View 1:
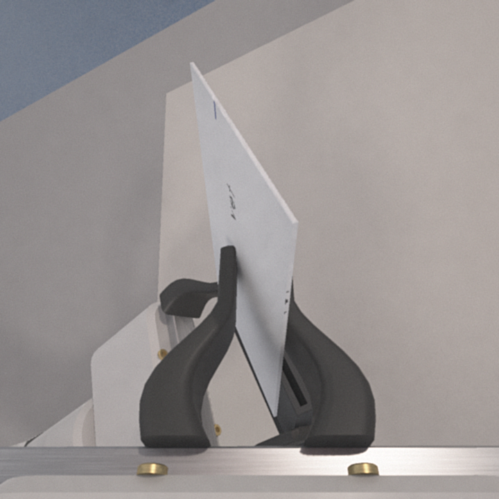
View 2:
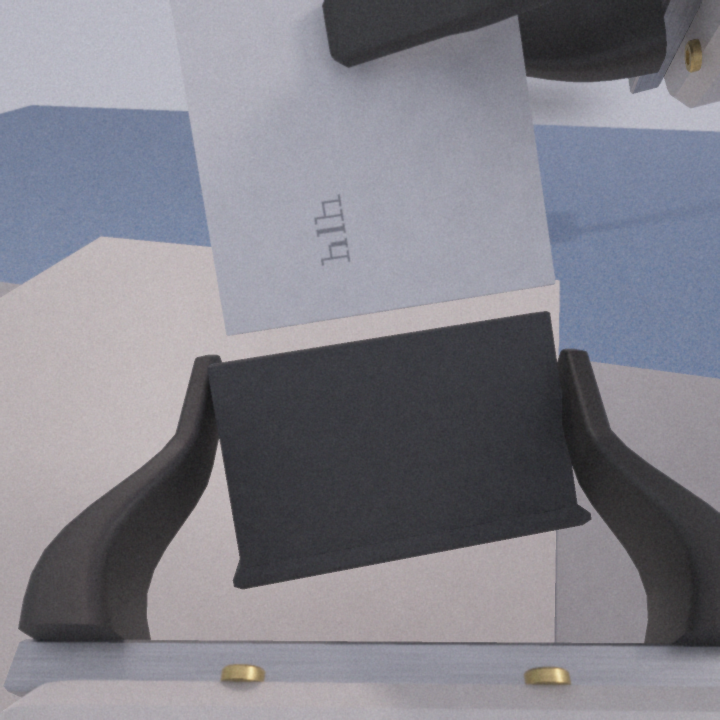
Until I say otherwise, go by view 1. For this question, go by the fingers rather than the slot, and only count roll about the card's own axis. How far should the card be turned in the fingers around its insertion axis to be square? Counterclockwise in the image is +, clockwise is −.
-22°
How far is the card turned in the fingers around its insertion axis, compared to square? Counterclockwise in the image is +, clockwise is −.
22°
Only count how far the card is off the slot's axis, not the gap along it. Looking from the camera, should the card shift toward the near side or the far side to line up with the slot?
Far side
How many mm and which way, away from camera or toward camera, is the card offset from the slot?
5.6 mm toward the camera.
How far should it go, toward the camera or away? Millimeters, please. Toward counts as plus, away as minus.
-5.6 mm
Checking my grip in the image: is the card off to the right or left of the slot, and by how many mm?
Left, 8.8 mm
